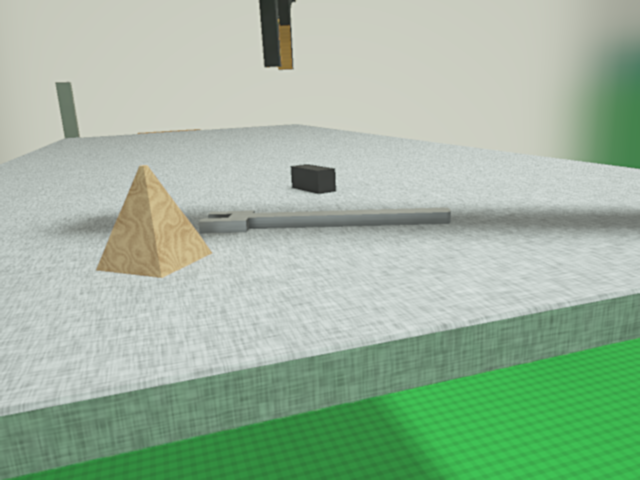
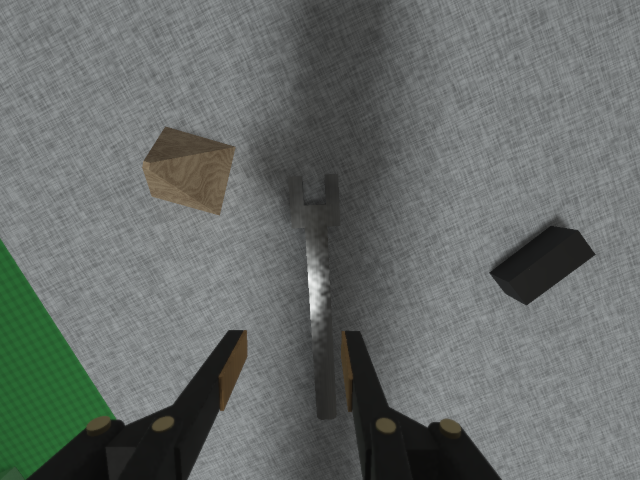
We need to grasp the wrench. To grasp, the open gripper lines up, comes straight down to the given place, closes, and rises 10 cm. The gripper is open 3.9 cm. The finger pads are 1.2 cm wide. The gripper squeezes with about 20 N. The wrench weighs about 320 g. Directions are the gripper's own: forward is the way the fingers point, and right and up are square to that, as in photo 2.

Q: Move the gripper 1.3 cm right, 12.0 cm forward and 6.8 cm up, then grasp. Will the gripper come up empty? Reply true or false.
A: true

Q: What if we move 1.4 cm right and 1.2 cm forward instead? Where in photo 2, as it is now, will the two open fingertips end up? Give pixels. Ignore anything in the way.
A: [284, 330] and [369, 330]

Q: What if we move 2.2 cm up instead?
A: [246, 291] and [342, 292]

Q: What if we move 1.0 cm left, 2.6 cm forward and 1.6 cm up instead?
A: [237, 285] and [317, 286]
